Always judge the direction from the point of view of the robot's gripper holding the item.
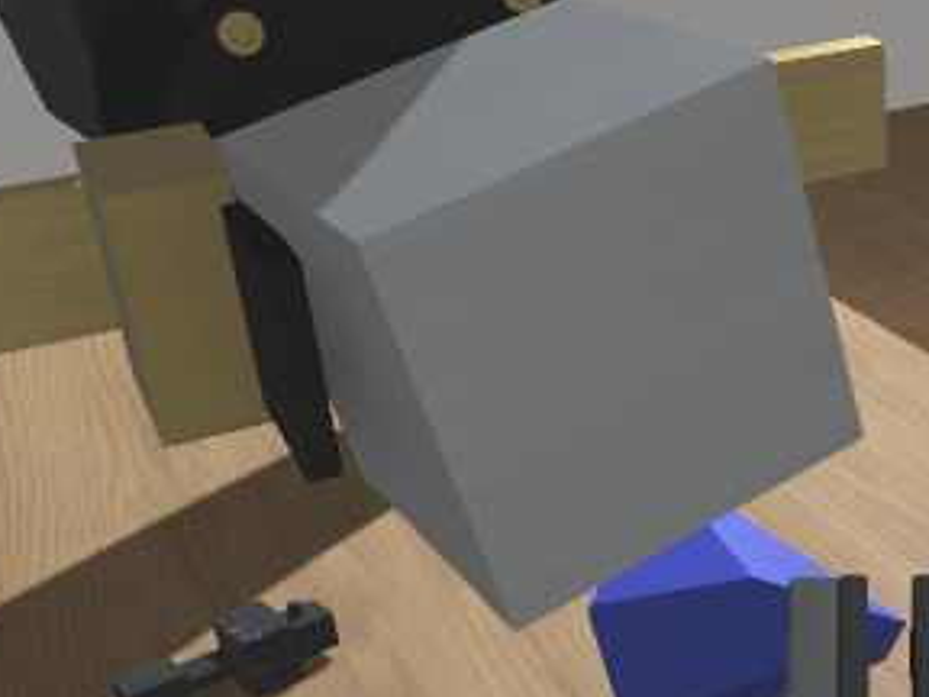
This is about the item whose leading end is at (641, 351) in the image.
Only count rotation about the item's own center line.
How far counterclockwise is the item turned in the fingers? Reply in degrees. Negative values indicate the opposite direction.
-11
